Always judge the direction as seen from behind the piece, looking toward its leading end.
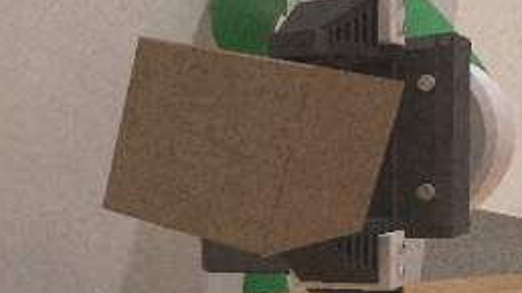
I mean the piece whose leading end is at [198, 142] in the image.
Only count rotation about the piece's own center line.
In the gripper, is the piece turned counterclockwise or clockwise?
counterclockwise
